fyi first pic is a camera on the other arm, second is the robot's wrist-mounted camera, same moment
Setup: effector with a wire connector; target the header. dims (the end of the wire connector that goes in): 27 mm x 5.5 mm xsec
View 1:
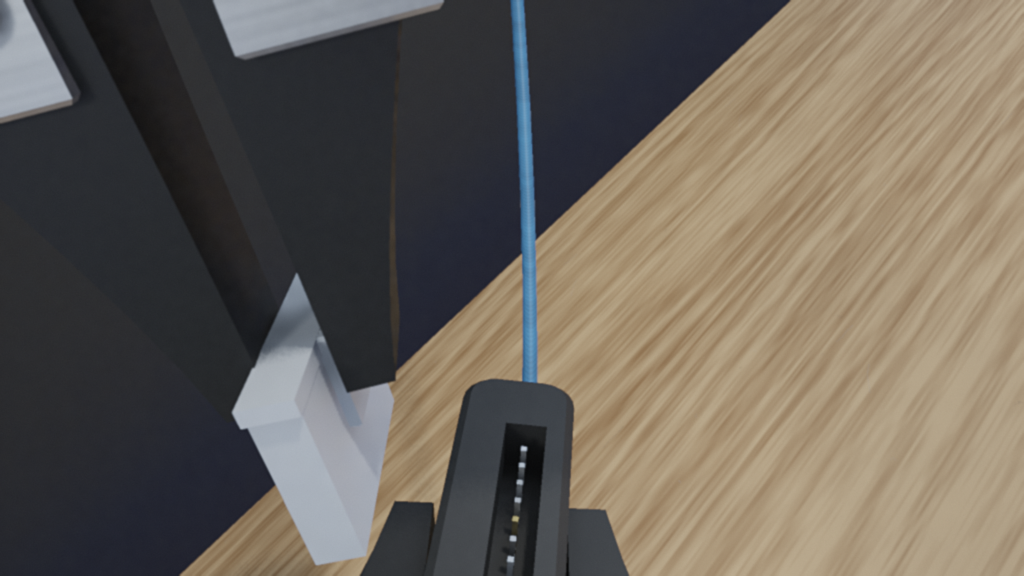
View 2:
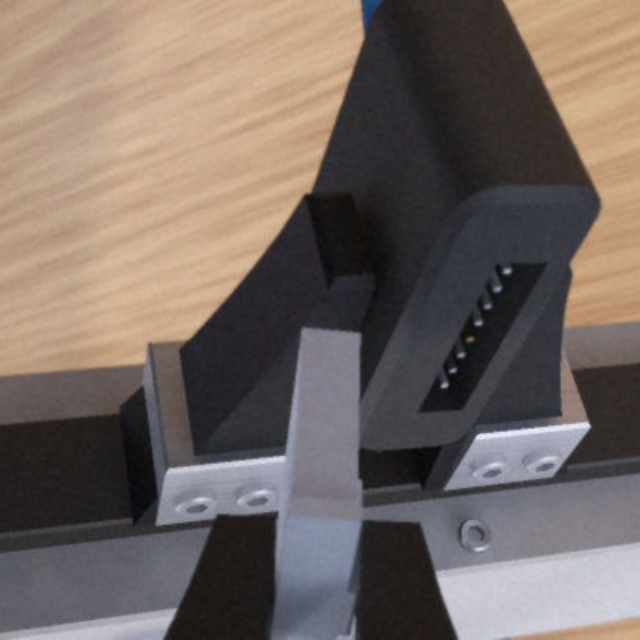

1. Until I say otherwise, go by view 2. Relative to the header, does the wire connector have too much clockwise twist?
No.

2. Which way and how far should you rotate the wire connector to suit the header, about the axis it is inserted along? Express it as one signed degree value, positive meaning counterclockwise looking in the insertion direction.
-8°

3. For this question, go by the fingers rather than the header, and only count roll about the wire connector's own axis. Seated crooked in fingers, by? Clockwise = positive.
+4°

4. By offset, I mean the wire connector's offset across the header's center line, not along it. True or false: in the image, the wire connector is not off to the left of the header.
False

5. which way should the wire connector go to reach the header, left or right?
right

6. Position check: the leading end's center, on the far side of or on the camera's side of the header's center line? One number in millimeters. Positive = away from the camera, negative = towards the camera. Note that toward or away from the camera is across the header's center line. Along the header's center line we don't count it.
-5

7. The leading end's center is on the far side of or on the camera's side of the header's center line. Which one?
camera's side

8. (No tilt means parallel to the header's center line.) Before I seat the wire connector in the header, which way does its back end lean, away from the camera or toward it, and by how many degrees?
Toward the camera, by 11 degrees.

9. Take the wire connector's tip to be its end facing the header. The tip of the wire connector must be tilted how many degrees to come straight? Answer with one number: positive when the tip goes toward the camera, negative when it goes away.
+11°

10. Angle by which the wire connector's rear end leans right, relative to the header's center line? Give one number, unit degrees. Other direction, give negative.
-12

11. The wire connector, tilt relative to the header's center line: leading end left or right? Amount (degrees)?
right, 12°
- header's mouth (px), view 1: (517, 501)
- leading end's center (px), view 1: (360, 474)
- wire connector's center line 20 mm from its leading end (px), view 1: (302, 338)
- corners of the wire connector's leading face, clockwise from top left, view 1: (355, 409), (394, 401), (366, 557), (317, 567)
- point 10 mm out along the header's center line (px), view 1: (521, 446)
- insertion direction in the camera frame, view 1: [-0.04, 0.81, 0.58]
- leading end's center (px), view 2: (317, 417)
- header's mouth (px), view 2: (478, 342)
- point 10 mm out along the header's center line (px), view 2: (507, 421)
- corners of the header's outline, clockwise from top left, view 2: (496, 263), (548, 262), (462, 410), (416, 413)
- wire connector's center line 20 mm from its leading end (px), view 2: (309, 593)
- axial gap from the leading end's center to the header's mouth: 6 mm
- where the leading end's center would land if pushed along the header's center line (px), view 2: (305, 369)
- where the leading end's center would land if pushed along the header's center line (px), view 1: (363, 506)
